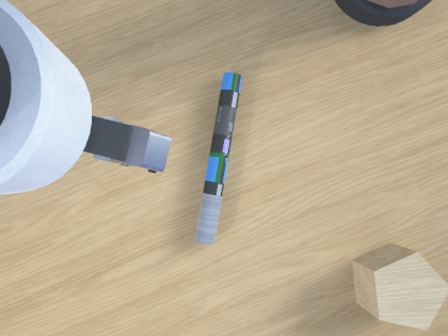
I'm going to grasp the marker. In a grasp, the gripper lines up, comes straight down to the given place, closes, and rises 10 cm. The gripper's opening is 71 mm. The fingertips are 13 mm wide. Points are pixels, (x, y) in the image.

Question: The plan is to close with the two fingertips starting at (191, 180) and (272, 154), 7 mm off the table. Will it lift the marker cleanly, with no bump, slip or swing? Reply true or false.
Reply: true
